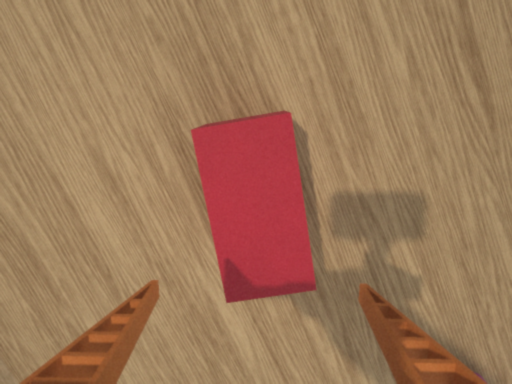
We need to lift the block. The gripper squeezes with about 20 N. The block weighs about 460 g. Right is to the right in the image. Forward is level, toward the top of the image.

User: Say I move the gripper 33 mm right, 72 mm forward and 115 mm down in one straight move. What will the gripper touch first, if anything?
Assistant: The block
